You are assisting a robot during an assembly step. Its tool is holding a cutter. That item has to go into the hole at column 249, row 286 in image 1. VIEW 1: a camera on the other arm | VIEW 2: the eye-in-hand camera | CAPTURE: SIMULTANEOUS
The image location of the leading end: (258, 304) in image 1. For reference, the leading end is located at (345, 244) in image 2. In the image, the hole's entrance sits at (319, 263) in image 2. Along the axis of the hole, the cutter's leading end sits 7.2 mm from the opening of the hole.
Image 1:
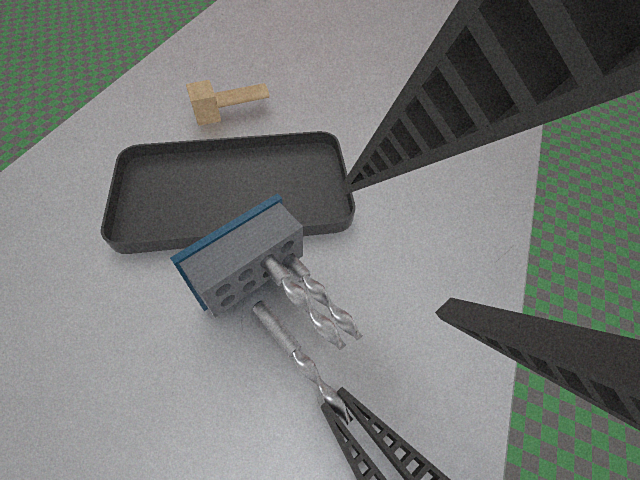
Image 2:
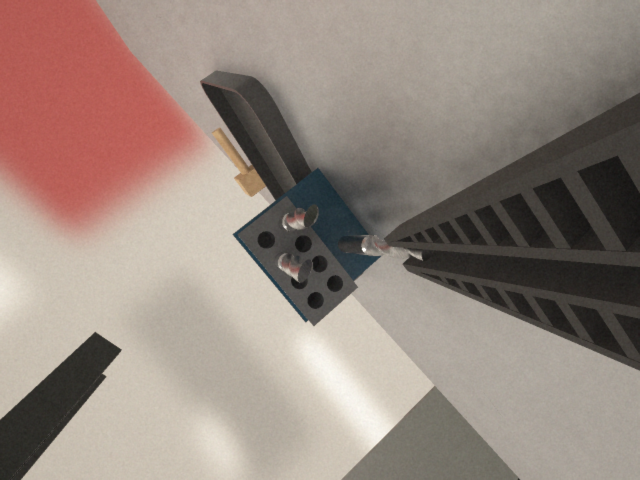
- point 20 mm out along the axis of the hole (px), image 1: (265, 305)
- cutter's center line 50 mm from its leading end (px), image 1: (298, 355)
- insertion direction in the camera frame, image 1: [-0.64, -0.65, 0.40]
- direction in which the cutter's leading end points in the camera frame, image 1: [-0.64, -0.66, 0.39]
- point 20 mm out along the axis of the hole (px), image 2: (326, 266)
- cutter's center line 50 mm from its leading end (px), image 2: (373, 245)
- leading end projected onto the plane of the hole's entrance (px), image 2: (342, 244)
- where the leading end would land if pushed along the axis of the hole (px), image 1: (252, 297)
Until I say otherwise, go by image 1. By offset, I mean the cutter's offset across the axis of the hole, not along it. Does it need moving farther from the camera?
No.
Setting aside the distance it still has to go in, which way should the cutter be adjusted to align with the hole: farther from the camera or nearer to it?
Nearer
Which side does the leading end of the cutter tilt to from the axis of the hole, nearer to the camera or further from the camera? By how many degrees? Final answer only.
nearer, 1°
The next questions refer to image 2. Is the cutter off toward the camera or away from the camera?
away from the camera
